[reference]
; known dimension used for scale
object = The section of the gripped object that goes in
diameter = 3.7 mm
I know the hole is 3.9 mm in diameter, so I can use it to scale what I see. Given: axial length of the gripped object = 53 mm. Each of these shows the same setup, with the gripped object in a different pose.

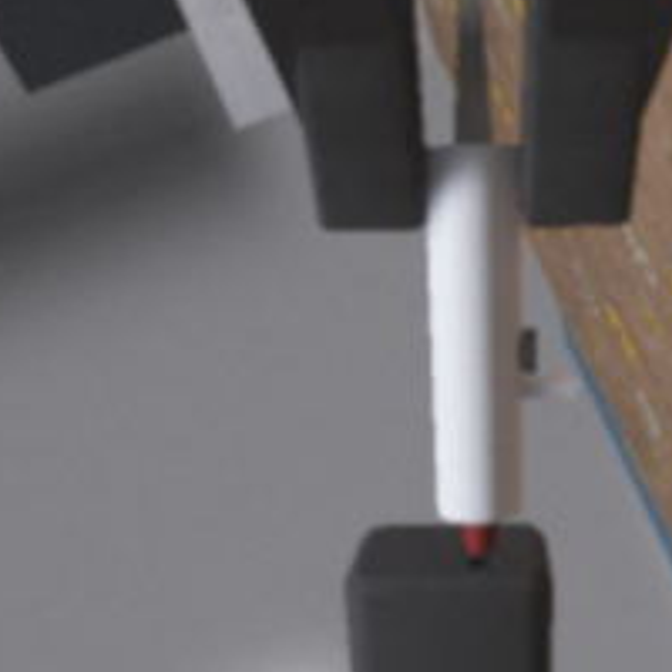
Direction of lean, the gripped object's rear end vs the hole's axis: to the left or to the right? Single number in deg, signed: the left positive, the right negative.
0
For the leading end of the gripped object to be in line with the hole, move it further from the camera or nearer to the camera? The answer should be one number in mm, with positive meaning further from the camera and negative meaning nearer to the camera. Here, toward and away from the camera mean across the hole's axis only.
0.0
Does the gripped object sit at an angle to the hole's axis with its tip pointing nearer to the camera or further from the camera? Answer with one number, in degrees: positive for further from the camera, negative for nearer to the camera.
0
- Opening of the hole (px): [482, 563]
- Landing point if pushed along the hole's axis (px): [482, 563]

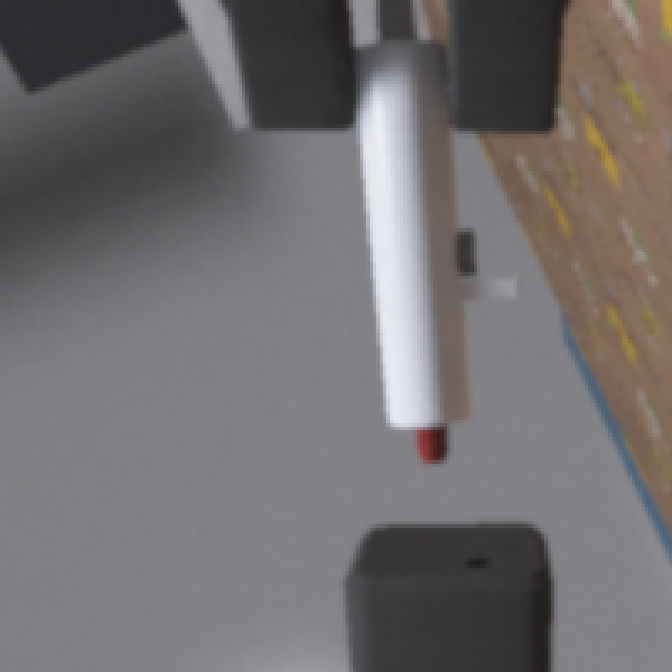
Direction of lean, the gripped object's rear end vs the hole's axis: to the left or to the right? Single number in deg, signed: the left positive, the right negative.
3
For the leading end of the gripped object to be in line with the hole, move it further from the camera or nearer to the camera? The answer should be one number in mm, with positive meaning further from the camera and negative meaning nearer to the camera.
-5.8
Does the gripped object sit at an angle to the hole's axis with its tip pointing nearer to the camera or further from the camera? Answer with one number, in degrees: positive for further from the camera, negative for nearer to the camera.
-2
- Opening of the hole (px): [482, 563]
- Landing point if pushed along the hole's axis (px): [438, 549]

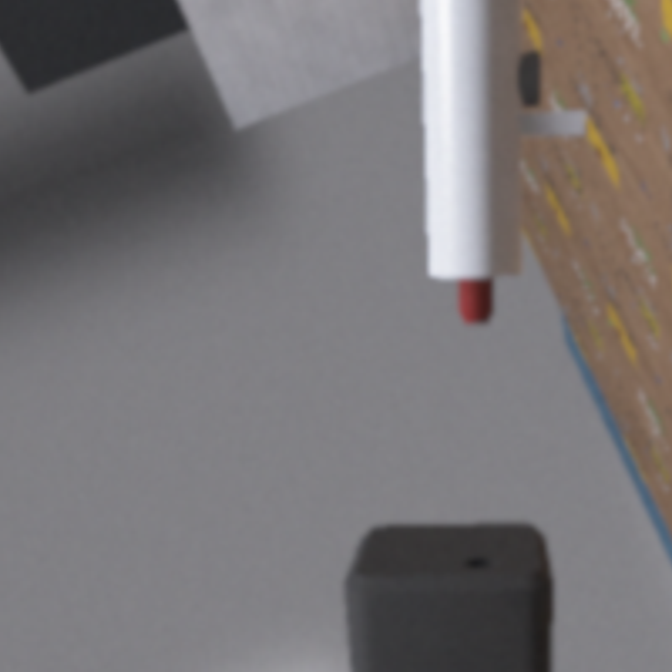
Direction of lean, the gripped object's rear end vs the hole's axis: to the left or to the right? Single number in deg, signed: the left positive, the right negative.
-1
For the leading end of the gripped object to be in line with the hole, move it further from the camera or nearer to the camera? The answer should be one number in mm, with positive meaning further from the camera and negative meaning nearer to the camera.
0.0
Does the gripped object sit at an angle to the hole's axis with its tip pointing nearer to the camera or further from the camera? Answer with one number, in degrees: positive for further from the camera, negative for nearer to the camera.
0
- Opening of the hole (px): [482, 563]
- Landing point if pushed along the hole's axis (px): [482, 563]

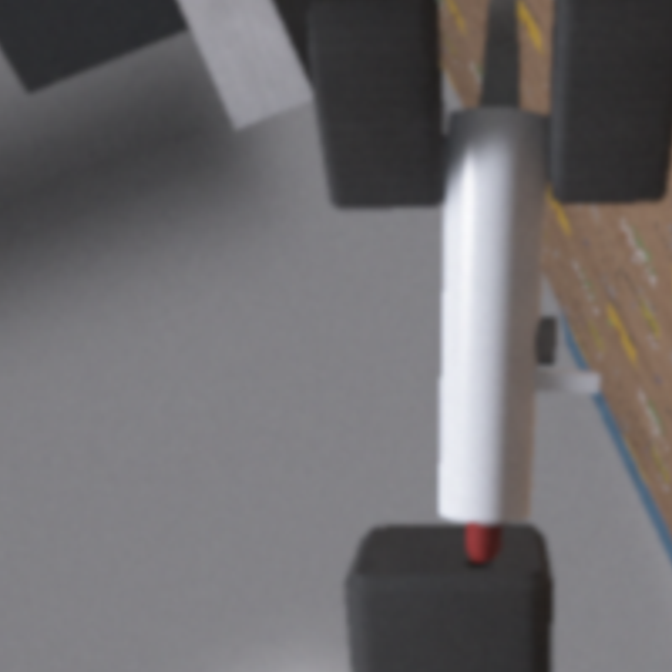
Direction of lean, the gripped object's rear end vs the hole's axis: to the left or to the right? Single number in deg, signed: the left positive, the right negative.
-3
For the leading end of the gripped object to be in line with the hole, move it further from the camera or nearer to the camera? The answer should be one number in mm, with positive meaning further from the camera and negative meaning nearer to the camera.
9.8
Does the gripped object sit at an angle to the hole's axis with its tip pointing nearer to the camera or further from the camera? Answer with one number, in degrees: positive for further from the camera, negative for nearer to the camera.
-5
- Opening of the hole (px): [482, 563]
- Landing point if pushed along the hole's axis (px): [484, 590]

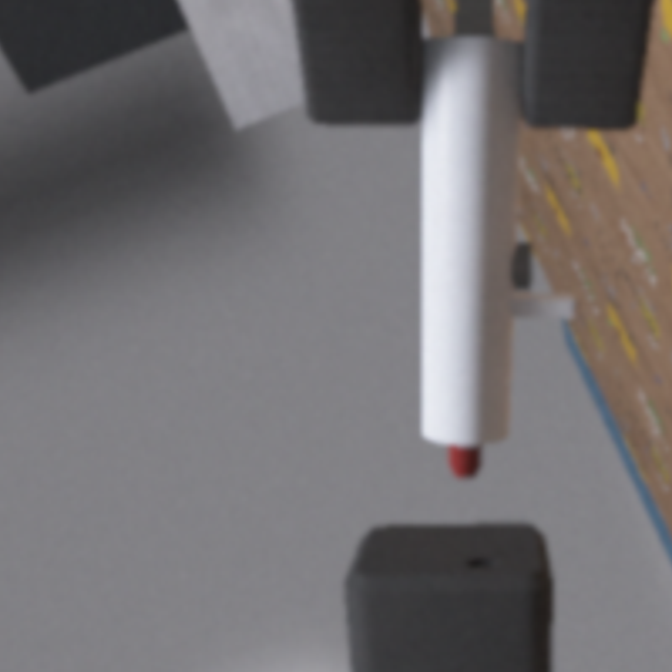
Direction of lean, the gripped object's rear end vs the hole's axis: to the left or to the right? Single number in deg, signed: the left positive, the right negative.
-3
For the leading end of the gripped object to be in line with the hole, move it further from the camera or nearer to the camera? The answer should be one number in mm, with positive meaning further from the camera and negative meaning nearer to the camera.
-0.5
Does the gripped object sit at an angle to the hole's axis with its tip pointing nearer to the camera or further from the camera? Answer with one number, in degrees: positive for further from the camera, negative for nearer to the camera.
4
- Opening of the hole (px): [482, 563]
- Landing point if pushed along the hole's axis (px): [467, 562]

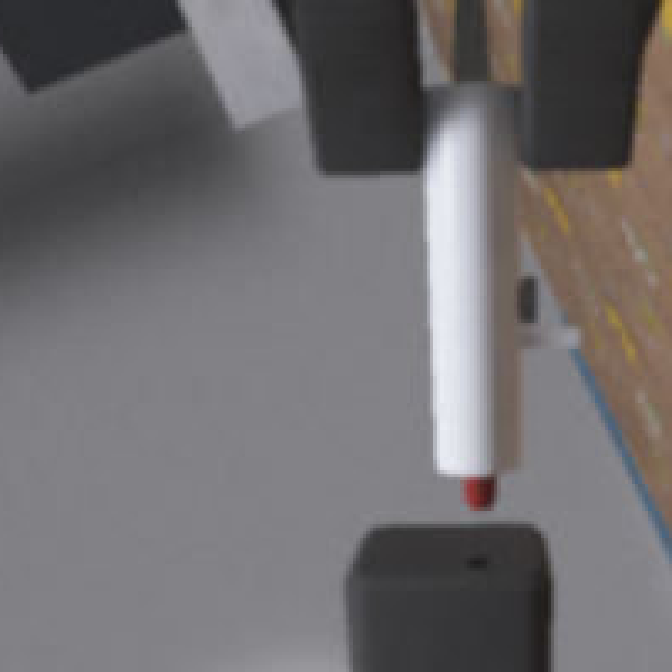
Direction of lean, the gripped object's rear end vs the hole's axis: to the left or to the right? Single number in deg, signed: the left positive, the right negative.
0
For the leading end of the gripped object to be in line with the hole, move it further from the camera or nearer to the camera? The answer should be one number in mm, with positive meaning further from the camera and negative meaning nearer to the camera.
-0.1
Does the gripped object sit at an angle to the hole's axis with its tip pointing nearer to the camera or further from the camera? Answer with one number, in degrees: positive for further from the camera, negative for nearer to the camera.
-1
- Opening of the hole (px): [482, 563]
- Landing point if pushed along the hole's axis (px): [482, 562]

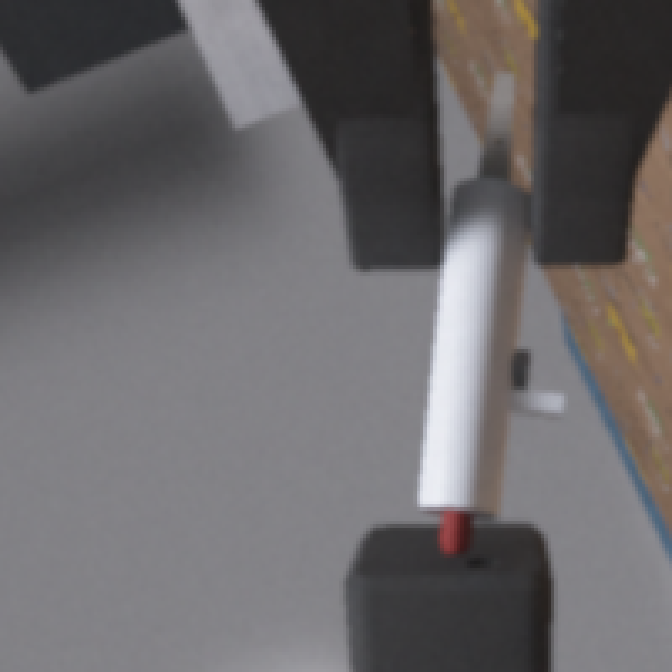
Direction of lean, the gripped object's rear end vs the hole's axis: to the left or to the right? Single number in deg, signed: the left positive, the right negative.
-8
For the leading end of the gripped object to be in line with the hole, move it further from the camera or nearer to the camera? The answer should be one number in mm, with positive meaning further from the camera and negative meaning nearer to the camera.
-1.8
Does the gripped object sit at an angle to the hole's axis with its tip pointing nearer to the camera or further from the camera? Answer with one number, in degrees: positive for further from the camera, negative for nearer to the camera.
-23
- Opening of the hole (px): [482, 563]
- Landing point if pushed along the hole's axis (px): [455, 559]

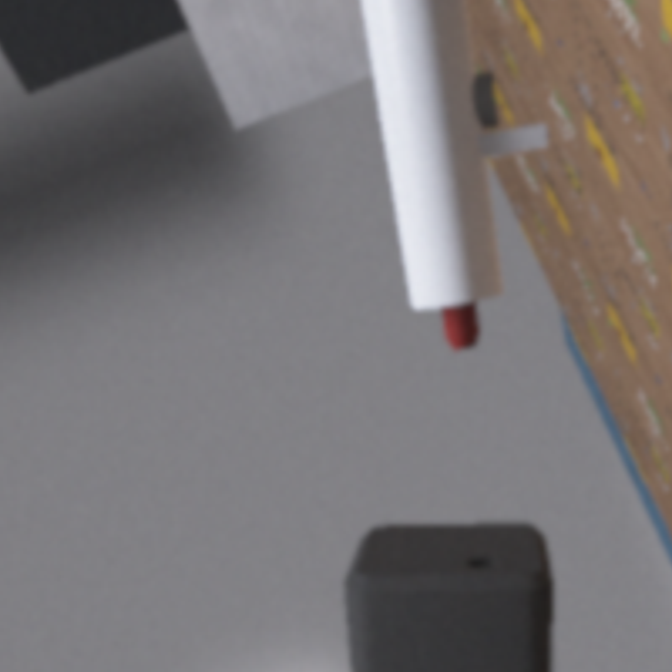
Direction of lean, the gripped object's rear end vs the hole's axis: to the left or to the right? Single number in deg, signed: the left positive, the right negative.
7
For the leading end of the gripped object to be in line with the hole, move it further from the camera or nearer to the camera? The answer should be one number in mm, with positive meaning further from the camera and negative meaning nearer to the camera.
1.1
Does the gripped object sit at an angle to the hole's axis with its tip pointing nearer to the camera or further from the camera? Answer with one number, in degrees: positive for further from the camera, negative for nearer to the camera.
0
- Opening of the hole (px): [482, 563]
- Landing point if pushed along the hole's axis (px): [470, 566]
